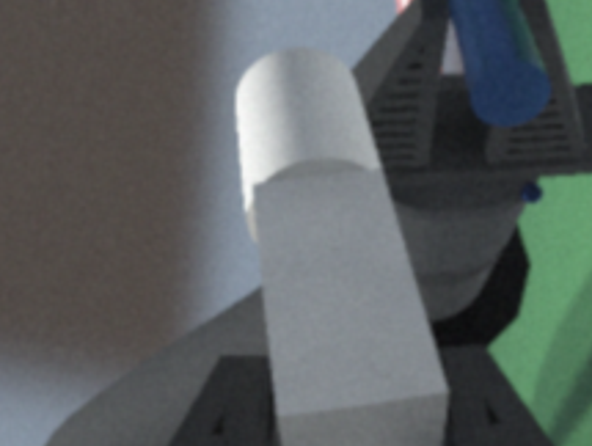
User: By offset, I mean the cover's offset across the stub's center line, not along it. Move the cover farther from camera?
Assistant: Yes

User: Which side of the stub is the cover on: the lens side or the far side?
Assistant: the lens side

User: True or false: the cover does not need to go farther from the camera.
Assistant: False

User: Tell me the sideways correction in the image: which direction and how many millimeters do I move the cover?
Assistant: Right, 30.4 mm

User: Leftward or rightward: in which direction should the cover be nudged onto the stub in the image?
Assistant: Rightward

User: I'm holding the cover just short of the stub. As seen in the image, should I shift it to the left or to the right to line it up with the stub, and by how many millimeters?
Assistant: To the right, 30.4 mm

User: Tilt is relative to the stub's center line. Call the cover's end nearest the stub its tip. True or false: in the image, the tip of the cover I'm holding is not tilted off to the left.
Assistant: False
